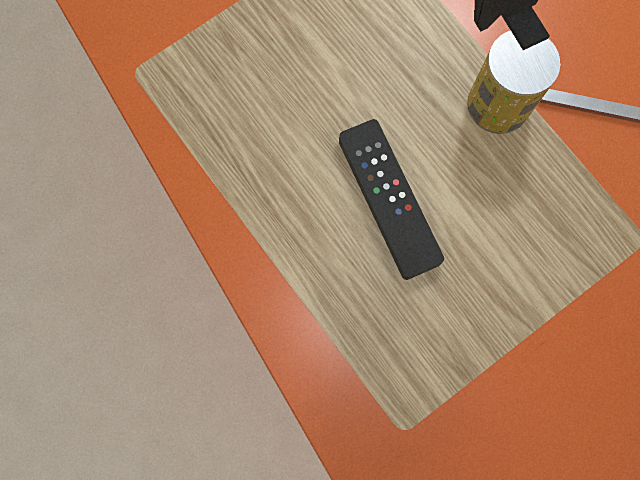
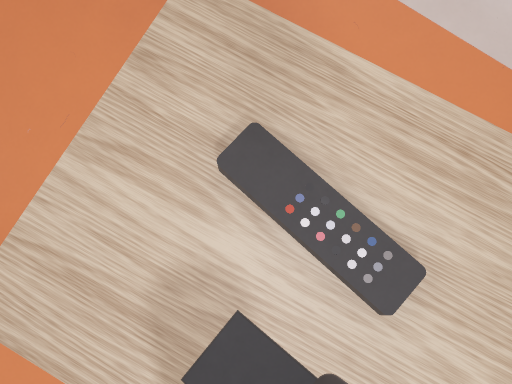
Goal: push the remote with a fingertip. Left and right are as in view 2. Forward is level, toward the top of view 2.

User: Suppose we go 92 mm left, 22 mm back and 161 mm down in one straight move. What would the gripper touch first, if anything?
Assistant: The can
